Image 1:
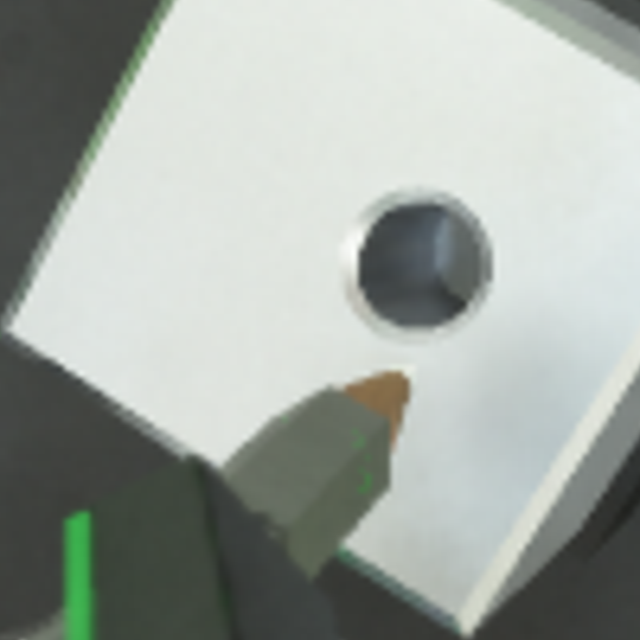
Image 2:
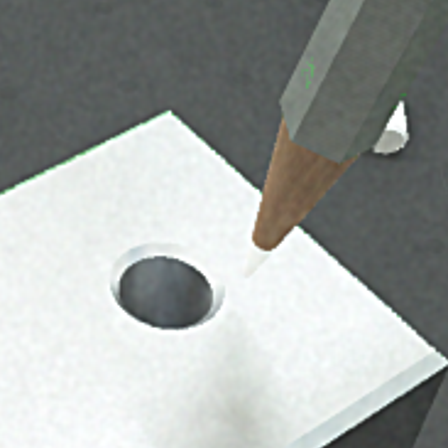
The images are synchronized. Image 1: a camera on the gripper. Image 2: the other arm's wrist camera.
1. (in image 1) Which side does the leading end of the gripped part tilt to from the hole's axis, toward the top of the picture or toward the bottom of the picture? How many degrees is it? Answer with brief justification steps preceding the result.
Leading end at (411, 370)
30 mm back along its center line: (305, 479)
If it were straight, that would be at (309, 411)
The difference has a component of 68.6 px toward the bottom of the picture
At about 14.67 px/mm, that's 68.6 / 14.67 = 4.7 mm
Its tail end leans asin(4.7 / 30) = 9° that way, so its leading end points toward the top of the picture
Final answer: up, 9 degrees
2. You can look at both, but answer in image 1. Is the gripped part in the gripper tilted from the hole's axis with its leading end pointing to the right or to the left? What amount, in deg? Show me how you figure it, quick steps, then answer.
Leading end at (411, 370)
30 mm back along its center line: (305, 479)
If it were straight, that would be at (309, 411)
The difference has a component of 3.8 px to the left
At about 14.2 px/mm, that's 3.8 / 14.2 = 0.3 mm
Its tail end leans asin(0.3 / 30) = 1° that way, so its leading end points to the right
Final answer: right, 1 degree
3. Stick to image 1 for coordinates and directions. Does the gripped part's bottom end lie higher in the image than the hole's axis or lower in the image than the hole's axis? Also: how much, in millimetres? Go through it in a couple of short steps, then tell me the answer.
Leading end at (411, 370), hole at (415, 267)
Gap along the axis ≈ 4.8 mm
Pushed straight in, it lands at (424, 364)
Its miss has a component of 97.2 px toward the bottom of the picture
Scale that way ≈ 12.52 px/mm
Offset = 97.2 / 12.52 = 7.8 mm
Final answer: lower, 7.8 mm
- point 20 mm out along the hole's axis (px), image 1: (353, 281)
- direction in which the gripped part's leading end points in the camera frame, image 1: [0.37, -0.40, 0.84]
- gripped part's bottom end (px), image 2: (246, 274)
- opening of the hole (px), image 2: (167, 285)
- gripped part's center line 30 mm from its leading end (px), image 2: (354, 73)
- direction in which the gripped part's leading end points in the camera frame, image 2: [-0.22, 0.58, 0.79]
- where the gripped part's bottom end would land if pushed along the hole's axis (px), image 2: (238, 304)
